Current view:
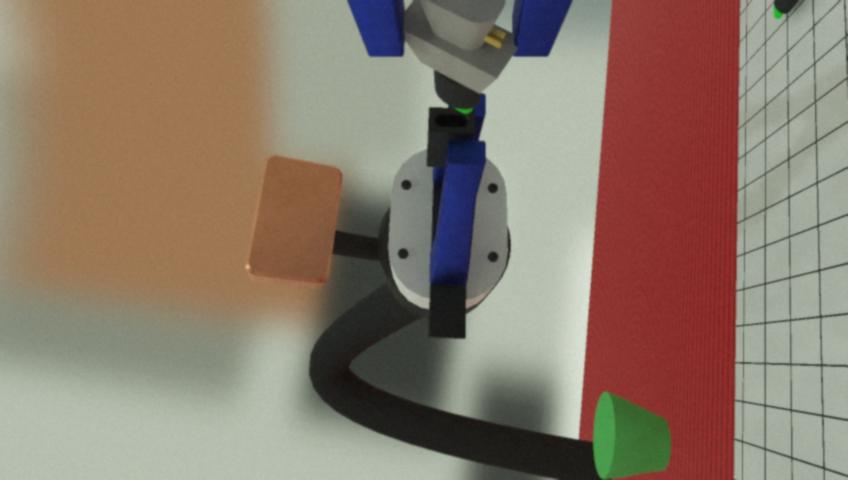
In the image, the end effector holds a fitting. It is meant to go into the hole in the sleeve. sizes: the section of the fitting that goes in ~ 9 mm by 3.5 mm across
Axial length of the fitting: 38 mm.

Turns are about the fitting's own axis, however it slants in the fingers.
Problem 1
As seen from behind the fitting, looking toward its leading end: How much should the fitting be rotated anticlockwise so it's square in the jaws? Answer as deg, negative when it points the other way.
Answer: 30.7

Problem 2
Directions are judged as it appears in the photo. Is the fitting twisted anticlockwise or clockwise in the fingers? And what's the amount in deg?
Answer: 30.7 degrees clockwise
